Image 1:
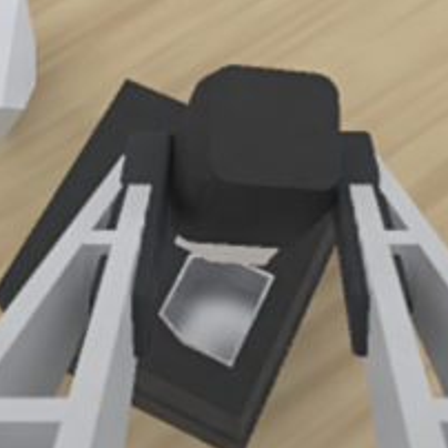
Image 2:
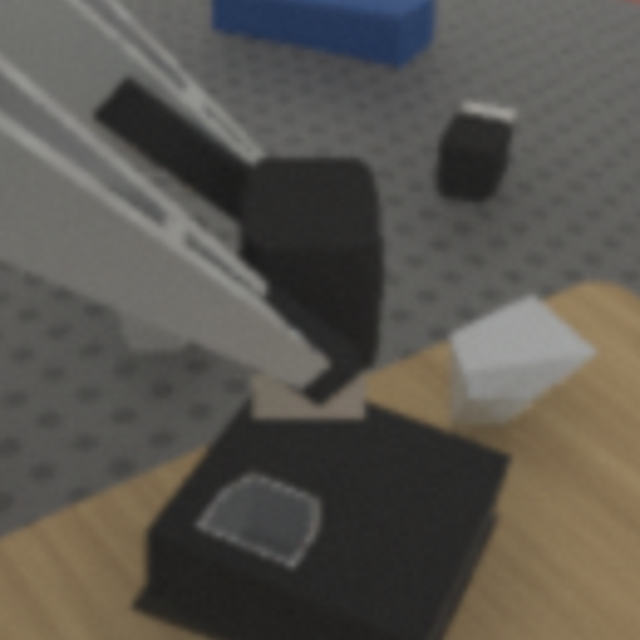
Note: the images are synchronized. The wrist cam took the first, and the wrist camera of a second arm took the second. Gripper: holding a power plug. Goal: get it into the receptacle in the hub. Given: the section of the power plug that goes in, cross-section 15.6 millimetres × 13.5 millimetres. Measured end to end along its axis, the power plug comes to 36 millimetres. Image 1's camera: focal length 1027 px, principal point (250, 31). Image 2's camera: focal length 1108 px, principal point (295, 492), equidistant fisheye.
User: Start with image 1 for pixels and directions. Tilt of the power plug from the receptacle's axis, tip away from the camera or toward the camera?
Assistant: away
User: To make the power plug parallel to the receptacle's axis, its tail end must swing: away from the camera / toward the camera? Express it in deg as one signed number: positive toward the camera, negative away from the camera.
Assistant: -7
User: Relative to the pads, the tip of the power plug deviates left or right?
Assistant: left
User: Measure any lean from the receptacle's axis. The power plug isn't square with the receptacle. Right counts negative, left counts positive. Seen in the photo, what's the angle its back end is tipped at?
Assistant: -12°
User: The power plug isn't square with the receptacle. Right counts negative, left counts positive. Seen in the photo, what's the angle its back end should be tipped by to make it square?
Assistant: 12°
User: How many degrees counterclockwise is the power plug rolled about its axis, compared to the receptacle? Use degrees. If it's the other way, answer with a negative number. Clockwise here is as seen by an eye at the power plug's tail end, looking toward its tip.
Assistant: 25
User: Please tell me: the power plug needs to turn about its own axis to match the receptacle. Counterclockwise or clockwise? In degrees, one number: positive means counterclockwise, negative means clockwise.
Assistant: -25
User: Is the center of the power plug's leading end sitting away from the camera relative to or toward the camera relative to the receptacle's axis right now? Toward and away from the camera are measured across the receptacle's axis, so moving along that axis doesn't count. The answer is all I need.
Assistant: away
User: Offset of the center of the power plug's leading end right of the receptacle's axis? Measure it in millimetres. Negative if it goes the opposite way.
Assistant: 2.3
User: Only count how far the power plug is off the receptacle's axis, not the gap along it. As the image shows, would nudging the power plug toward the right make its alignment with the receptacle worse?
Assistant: Yes
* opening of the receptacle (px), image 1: (213, 301)
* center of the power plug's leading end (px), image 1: (220, 211)
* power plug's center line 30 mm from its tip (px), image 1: (265, 143)
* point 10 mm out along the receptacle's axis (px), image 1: (211, 282)
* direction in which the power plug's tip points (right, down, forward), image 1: [-0.21, 0.44, 0.87]
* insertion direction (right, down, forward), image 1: [0.00, 0.54, 0.84]
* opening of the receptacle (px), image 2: (265, 515)
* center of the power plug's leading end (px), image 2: (308, 381)
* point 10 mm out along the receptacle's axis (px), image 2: (270, 473)
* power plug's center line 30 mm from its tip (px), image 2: (310, 235)
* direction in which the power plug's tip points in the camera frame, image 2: [0.00, 0.53, 0.85]
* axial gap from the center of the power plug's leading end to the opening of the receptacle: 31.3 mm
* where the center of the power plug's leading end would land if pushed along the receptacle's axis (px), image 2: (288, 525)
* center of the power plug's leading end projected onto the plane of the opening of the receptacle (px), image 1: (225, 280)
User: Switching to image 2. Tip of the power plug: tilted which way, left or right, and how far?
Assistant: 4° to the right
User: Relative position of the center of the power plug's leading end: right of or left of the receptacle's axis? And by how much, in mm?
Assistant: right, 4.0 mm
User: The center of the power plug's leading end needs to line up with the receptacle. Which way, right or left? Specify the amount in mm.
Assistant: left, 4.0 mm
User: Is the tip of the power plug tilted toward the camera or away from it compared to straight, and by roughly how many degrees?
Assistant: Away from the camera, 13°
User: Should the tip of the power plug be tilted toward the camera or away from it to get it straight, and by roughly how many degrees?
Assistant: Toward the camera, 13°
